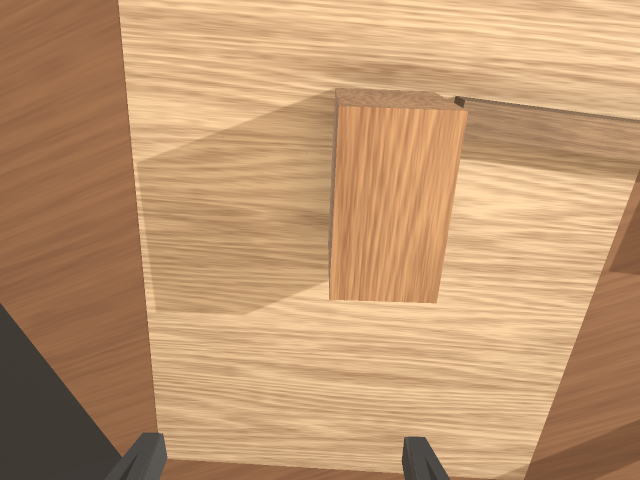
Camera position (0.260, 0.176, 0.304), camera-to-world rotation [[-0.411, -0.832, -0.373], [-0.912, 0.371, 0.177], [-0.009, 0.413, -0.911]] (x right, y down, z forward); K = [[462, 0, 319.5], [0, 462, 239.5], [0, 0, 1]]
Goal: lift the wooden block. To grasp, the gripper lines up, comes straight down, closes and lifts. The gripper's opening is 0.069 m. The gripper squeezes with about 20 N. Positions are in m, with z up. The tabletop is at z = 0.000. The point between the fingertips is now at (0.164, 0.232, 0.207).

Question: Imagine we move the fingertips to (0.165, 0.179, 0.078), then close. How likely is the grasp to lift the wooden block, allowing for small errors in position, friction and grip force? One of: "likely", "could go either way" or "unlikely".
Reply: could go either way
